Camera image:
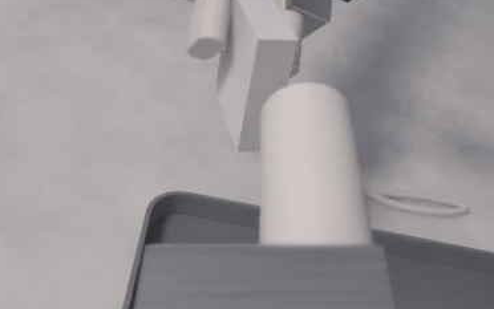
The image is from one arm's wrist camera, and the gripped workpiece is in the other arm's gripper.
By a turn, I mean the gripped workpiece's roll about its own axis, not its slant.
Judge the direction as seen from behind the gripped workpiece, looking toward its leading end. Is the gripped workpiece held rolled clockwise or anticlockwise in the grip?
Clockwise

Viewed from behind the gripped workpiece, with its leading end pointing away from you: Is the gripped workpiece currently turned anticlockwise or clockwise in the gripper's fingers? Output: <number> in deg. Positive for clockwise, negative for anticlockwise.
19

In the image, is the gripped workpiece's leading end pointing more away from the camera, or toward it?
Toward

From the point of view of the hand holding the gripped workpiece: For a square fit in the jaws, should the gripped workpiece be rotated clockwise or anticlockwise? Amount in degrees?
19° anticlockwise

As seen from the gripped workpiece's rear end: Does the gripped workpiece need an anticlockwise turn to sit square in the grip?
Yes
